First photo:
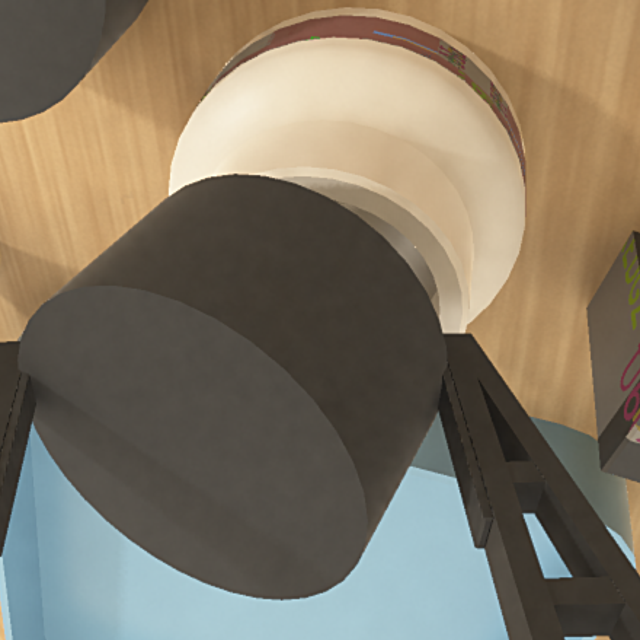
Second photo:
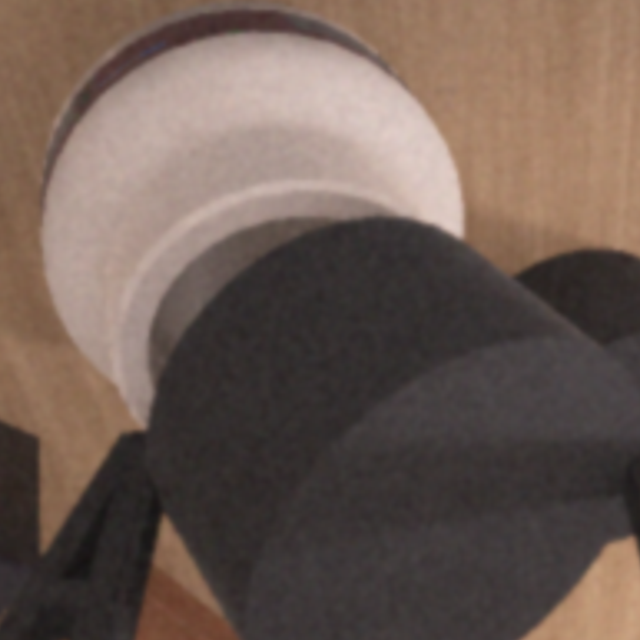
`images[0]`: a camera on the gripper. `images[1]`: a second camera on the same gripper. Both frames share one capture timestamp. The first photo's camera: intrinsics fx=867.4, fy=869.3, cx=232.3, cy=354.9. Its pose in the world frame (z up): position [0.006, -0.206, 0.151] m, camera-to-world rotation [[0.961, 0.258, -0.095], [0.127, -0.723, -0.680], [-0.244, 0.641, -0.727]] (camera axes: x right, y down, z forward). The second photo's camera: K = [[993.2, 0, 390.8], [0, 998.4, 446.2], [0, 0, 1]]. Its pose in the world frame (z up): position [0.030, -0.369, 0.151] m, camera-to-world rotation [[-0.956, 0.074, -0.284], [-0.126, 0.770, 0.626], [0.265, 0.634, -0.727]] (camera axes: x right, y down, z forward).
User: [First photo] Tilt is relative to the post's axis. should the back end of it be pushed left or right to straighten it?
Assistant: right
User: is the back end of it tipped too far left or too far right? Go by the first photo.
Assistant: left
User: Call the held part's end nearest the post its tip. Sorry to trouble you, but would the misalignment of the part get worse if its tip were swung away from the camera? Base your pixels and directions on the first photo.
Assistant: No
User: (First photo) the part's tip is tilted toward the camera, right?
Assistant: yes
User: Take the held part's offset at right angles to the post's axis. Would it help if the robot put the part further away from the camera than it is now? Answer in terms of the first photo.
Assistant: Yes
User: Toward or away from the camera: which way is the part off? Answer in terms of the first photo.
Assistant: Toward the camera
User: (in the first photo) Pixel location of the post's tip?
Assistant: [313, 305]
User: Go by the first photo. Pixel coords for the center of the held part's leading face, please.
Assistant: [280, 332]
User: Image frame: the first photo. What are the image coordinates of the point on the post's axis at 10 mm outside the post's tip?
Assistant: [302, 345]
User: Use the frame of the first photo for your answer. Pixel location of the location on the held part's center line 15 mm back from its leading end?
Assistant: [231, 392]
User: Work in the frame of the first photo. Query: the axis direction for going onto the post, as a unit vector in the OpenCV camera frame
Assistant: [0.24, -0.64, 0.73]
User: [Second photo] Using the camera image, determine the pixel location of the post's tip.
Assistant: [296, 349]
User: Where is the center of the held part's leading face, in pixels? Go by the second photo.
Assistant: [339, 404]
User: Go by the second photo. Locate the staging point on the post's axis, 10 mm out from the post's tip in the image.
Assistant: [311, 394]
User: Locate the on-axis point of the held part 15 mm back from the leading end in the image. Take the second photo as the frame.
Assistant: [398, 471]
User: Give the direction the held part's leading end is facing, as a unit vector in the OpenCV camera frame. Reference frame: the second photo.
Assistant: [-0.51, -0.56, 0.65]
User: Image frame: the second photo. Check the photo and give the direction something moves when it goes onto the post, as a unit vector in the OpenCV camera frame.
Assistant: [-0.26, -0.63, 0.73]
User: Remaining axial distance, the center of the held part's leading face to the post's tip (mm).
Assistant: 10.3 mm
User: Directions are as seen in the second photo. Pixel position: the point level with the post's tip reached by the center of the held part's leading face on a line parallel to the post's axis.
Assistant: [322, 358]
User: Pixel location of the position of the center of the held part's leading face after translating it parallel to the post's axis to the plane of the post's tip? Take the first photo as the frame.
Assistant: [293, 291]
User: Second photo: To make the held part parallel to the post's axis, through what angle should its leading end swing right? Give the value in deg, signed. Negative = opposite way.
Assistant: +15
